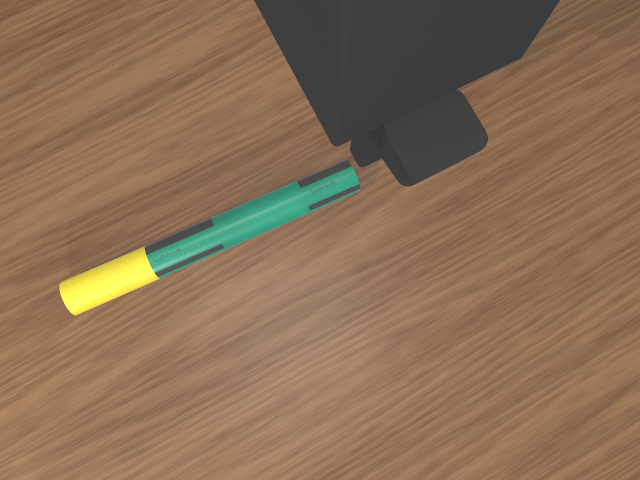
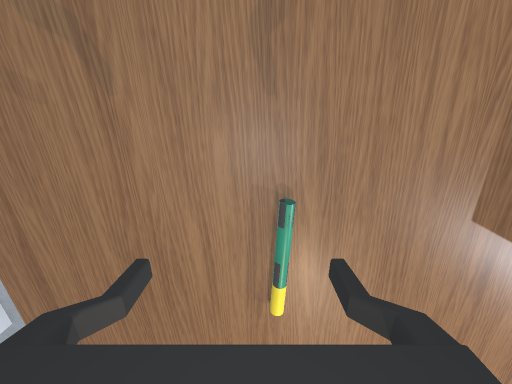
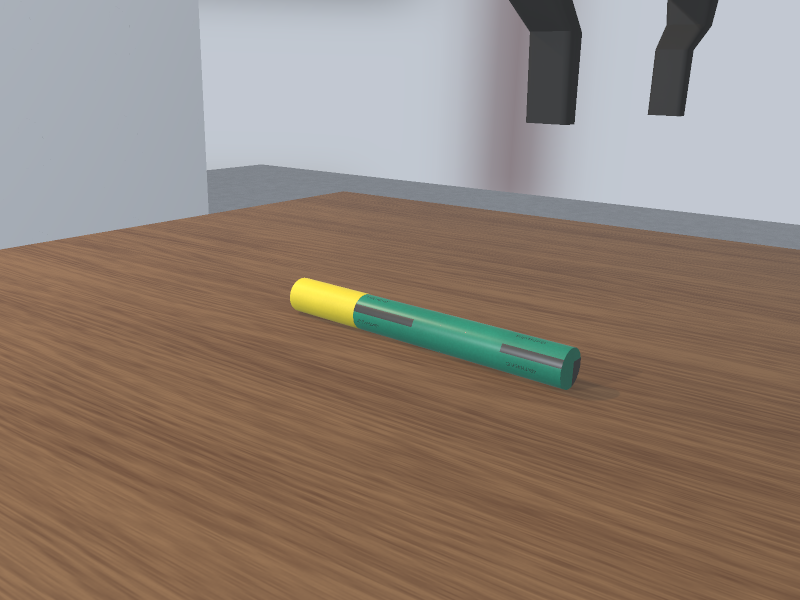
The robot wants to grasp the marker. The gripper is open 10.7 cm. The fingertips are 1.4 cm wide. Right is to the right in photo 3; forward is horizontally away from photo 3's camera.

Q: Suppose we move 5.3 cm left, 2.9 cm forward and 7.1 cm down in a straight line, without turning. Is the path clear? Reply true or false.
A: true
